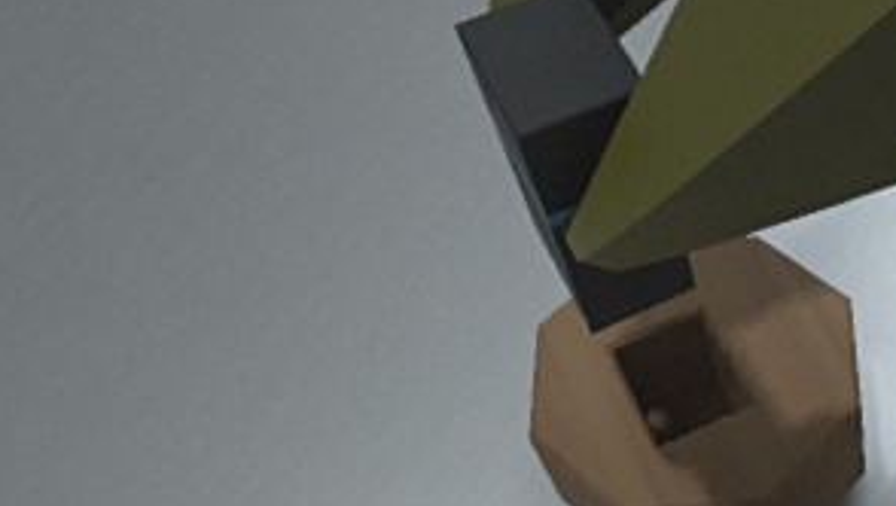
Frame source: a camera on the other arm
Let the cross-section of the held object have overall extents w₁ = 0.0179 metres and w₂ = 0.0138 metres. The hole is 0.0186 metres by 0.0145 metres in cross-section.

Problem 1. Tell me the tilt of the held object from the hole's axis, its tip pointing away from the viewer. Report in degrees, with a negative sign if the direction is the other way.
2

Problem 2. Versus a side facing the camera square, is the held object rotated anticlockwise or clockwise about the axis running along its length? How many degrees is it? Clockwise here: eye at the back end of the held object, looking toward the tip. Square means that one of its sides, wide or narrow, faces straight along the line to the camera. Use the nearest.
Anticlockwise, 9°
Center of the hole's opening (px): (679, 374)
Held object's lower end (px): (616, 260)
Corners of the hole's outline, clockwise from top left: (610, 347), (700, 309), (751, 403), (657, 444)
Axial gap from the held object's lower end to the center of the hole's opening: 2.84 cm
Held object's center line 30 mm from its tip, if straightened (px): (557, 83)
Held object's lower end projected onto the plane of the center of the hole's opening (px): (655, 381)
